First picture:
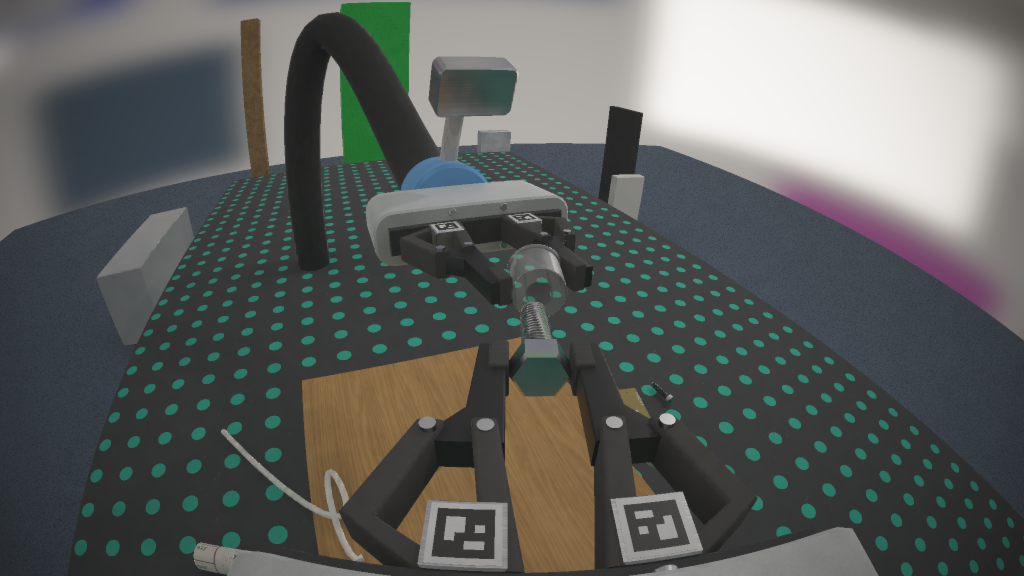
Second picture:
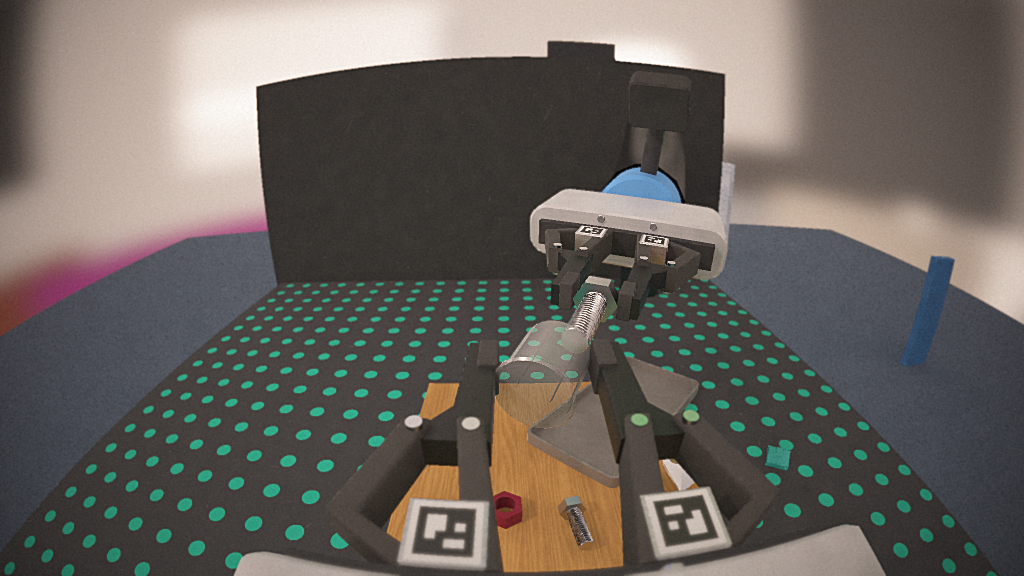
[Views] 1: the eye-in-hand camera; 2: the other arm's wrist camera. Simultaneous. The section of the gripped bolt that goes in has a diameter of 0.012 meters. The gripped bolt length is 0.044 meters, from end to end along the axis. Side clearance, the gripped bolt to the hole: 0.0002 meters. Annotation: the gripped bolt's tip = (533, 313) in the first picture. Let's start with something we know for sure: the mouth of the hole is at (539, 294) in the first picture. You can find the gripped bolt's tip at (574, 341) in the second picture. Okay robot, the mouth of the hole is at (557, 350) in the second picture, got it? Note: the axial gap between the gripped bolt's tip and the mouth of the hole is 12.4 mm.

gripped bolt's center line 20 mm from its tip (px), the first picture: (536, 339)
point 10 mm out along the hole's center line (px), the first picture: (541, 304)
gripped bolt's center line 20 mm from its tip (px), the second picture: (587, 317)
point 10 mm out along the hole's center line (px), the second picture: (565, 336)
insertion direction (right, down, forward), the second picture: [-0.38, 0.40, -0.83]
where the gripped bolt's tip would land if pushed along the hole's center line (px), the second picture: (565, 358)
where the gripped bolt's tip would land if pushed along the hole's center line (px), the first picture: (531, 299)
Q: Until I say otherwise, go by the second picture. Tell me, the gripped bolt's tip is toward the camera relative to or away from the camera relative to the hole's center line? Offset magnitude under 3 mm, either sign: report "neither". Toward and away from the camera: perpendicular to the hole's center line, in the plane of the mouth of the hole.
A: neither
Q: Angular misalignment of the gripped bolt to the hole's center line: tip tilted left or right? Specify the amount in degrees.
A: 1° left
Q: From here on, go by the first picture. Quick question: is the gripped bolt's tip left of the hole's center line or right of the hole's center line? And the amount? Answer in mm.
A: 3.7 mm left
